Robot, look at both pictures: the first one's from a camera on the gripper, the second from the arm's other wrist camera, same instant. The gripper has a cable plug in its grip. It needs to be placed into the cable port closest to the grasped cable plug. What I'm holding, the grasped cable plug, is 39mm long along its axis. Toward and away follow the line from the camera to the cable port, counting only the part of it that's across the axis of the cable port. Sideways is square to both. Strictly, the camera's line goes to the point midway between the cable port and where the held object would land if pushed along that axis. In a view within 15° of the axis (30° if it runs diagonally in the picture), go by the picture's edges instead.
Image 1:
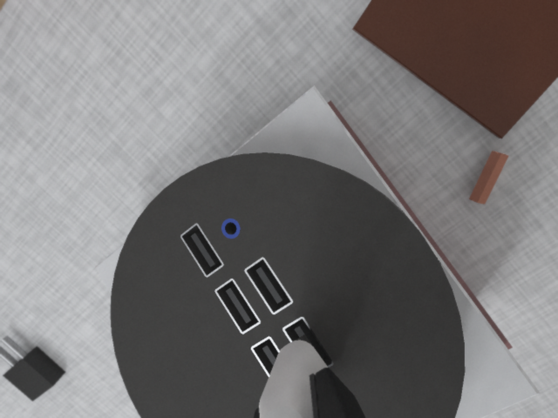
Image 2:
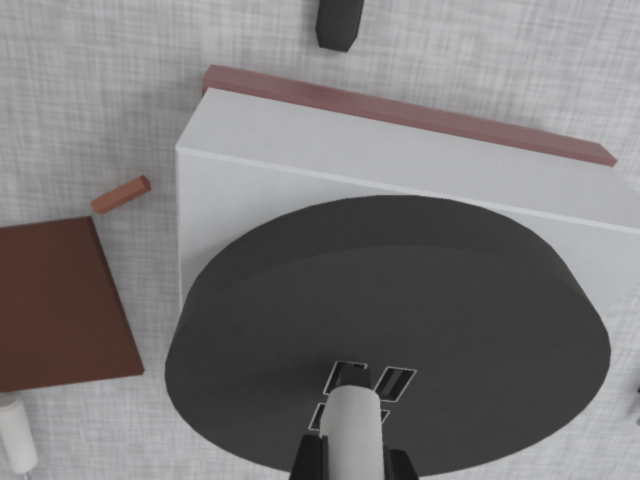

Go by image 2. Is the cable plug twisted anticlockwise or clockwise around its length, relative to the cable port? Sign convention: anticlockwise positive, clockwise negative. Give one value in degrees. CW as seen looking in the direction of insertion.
1

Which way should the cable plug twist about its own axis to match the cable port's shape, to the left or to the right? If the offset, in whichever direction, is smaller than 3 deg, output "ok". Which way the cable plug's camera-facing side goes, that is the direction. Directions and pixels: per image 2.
ok

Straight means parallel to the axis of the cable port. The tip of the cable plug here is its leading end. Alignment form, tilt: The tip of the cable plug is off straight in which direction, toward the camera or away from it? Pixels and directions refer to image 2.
The tip is off straight by 5° away from the camera.

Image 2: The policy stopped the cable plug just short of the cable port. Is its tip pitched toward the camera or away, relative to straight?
Its tip is pitched away from the camera.

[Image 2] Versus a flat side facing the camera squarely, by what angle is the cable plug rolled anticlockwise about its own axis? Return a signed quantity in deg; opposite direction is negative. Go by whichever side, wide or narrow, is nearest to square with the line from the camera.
-13

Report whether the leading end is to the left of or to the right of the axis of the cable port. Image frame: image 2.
right

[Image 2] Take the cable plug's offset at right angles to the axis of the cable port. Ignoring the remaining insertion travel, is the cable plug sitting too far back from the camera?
No.

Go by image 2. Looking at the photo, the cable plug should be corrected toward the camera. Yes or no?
No

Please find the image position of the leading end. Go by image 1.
[310, 361]

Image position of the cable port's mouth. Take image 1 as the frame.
[307, 345]

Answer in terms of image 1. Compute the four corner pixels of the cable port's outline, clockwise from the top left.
[284, 329], [302, 318], [332, 363], [313, 373]

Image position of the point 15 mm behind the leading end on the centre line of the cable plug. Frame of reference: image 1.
[306, 386]

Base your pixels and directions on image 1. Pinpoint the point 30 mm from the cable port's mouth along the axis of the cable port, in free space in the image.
[284, 392]

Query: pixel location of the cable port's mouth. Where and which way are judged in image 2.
[344, 379]

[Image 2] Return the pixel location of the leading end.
[349, 385]

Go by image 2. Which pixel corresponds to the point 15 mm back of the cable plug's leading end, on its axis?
[348, 435]

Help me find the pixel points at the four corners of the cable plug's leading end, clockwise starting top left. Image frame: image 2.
[342, 364], [370, 369], [354, 405], [329, 400]

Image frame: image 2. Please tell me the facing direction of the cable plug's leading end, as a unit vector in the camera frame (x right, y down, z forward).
[0.07, -0.58, 0.81]

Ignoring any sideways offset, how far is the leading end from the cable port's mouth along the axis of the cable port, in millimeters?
4.1 mm

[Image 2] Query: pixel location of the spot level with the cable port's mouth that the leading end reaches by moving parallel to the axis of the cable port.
[348, 372]

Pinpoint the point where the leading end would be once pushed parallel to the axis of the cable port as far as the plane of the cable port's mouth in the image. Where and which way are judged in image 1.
[313, 356]

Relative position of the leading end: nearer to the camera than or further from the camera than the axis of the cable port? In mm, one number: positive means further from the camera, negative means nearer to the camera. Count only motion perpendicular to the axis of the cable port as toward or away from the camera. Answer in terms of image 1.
2.3

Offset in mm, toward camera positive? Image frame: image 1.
-2.3 mm

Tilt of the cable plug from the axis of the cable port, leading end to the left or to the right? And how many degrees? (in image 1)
6 deg left

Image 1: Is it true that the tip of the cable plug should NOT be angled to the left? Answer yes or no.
yes
